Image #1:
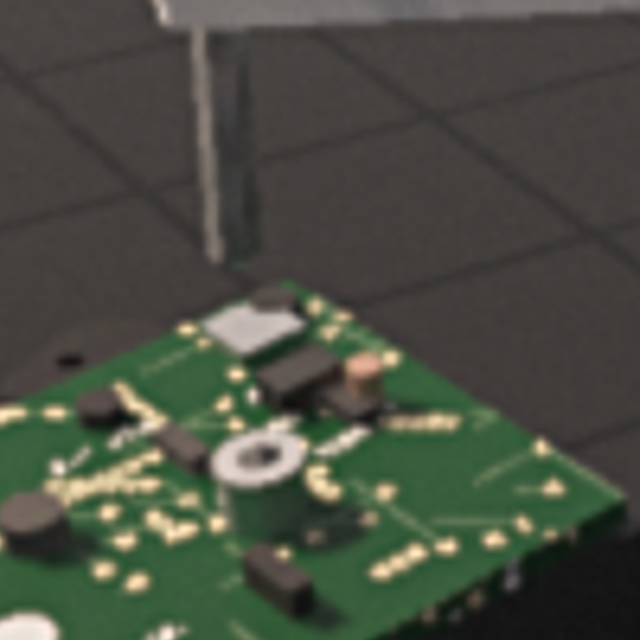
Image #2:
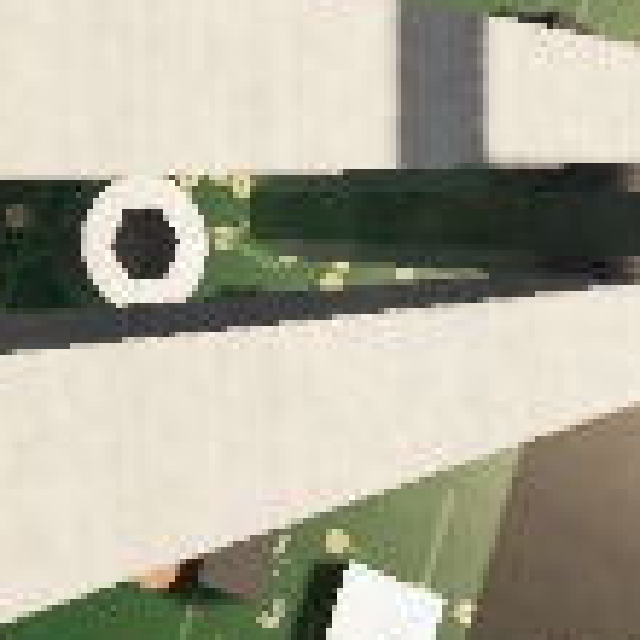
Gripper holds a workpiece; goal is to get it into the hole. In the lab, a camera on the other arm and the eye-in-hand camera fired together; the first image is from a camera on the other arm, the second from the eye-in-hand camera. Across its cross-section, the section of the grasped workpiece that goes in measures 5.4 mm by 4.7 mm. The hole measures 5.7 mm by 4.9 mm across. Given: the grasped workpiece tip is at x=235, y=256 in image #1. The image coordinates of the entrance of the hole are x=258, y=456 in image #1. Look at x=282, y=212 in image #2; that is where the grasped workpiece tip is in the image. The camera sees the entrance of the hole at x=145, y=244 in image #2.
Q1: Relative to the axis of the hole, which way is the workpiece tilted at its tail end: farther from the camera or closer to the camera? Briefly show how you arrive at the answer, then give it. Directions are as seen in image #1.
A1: If it were straight, the workpiece would be seen about 60° from end-on
It's seen about 62° from end-on
Its tail end leans 62 - 60 = 2° farther from the camera, so its tip points closer to the camera
Answer: farther

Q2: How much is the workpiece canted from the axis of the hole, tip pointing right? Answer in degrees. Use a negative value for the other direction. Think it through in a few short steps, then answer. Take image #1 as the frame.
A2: Tip at x=235, y=256
20 mm back along its center line: x=222, y=82
If it were straight, that would be at x=210, y=87
The difference has a component of 13.4 px right
At about 10.21 px/mm, that's 13.4 / 10.21 = 1.3 mm
Its tail end leans asin(1.3 / 20) = 4° that way, so its tip points left
Answer: -4

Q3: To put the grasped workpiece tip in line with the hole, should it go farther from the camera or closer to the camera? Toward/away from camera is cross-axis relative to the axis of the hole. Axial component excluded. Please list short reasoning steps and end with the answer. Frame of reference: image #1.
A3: Image #1: tip at x=235, y=256, hole at x=258, y=456
Image #2: tip at x=282, y=212, hole at x=145, y=244
Let g be the gap along the axis, d the offset away from image #1's camera, and s the offset to the right in image #1
s ≈ 0.6 mm
In image #1 it looks 21.0 mm out along the axis: 0.83 g + 0.56 d = 21.0
In image #2 it looks -0.7 mm across the axis (down is positive): 0.87 d + 0.5 s = -0.7
Solving: g = 26.1 mm, d = -1.1 mm
Answer: farther
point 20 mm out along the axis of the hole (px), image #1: x=235, y=301
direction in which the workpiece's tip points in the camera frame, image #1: [-0.05, 0.91, 0.40]
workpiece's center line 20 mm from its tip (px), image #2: x=433, y=216
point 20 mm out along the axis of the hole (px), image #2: x=258, y=228
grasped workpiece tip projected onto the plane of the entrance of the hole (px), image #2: x=129, y=235
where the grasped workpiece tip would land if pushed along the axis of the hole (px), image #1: x=265, y=461

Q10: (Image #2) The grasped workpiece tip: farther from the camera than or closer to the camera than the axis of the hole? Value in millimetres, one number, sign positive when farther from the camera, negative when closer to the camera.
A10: -1.1
